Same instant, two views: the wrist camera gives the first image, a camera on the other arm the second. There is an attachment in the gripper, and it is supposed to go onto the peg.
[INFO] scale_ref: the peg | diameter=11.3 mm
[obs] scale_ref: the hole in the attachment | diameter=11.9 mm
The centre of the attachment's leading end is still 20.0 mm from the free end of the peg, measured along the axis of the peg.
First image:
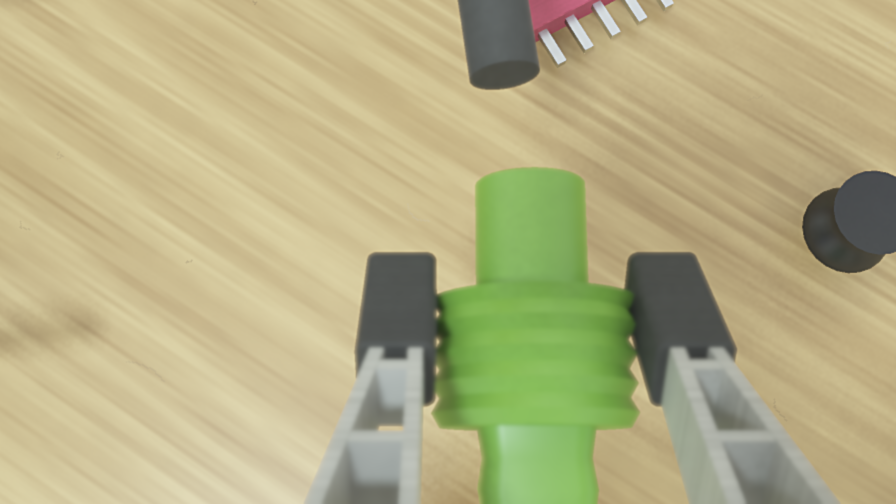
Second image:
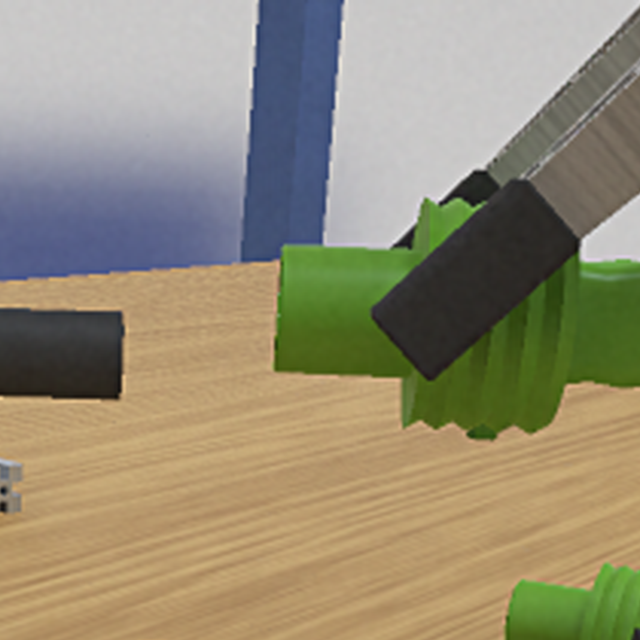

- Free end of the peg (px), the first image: [504, 75]
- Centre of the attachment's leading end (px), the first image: [529, 183]
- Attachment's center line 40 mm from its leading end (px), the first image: [535, 461]
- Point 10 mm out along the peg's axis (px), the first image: [513, 134]
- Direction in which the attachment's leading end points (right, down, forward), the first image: [0.00, -0.97, 0.22]
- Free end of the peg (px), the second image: [121, 356]
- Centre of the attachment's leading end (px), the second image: [277, 309]
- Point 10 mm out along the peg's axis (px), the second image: [197, 358]
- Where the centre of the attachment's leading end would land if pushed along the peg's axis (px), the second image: [123, 304]
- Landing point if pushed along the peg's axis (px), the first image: [509, 57]

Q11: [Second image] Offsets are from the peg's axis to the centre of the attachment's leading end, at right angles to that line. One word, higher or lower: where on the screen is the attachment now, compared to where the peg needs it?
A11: higher

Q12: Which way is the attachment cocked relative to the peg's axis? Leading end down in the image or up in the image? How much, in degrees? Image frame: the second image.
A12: Up, 1°

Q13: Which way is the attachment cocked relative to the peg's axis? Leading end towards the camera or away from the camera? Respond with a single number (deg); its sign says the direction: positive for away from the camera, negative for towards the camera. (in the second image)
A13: 8

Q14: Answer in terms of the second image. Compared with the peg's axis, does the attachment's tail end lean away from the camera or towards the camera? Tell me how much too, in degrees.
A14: Towards, 8°
